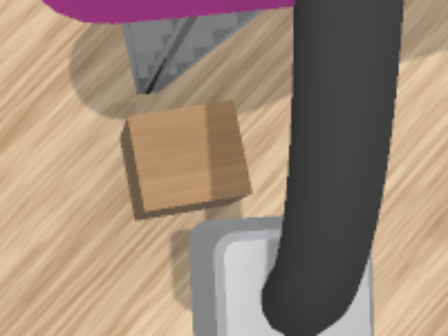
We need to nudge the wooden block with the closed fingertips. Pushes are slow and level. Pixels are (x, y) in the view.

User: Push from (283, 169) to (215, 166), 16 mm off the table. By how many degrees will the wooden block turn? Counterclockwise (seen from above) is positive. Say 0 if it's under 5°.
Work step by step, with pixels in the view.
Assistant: In the view, it goes mostly left.
The center of mass is at (181, 163).
The push's line passes through the center of mass.
Pushing left, through the center of mass, slides it with almost no turn.
Answer: 0
